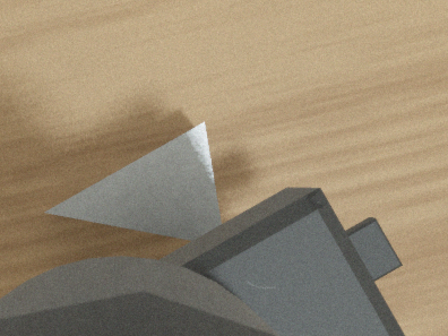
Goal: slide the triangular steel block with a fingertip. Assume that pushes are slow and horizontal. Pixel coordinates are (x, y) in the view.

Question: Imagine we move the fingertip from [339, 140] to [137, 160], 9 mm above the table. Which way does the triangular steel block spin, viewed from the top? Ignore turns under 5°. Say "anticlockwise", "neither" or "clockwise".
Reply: anticlockwise
